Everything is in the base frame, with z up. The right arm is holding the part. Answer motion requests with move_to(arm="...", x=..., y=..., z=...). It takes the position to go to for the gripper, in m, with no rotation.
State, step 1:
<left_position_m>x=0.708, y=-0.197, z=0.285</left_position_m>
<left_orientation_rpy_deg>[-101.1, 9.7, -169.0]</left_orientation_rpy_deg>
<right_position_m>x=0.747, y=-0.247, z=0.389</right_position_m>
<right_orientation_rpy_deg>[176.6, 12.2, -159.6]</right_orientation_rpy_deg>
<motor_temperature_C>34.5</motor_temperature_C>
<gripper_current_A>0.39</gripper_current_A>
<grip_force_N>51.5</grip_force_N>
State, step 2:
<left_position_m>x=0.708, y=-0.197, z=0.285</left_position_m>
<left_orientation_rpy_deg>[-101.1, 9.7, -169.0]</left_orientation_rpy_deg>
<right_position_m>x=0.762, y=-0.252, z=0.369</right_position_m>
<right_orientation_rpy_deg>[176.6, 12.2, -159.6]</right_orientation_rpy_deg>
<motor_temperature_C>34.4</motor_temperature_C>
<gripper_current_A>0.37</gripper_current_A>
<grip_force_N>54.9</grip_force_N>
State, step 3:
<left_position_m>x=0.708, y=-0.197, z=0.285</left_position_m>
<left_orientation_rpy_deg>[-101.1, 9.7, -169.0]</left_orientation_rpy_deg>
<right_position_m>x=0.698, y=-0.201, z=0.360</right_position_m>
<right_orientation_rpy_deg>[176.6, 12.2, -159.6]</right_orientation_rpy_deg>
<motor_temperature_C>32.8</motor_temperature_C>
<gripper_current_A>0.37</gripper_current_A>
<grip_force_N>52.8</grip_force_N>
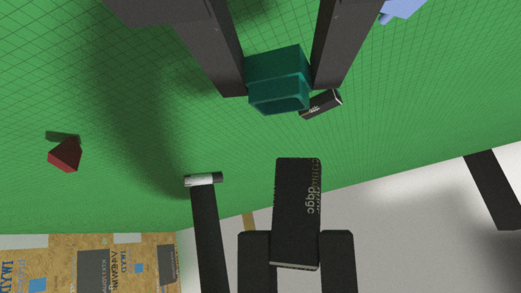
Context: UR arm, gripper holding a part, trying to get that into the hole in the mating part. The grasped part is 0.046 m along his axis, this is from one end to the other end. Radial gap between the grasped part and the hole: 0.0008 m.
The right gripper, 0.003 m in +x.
move_to(arm="right", x=0.701, y=-0.201, z=0.360)
